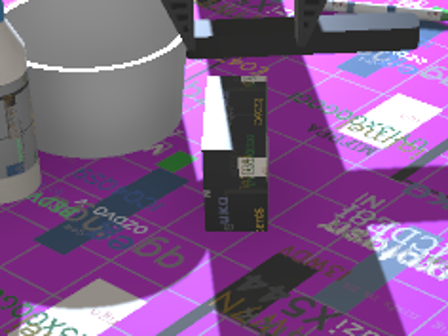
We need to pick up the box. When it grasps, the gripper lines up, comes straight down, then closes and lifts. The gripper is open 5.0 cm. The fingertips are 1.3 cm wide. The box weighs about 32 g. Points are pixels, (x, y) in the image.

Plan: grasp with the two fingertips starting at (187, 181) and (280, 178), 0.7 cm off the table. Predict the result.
It's held firmly, and lifts cleanly.
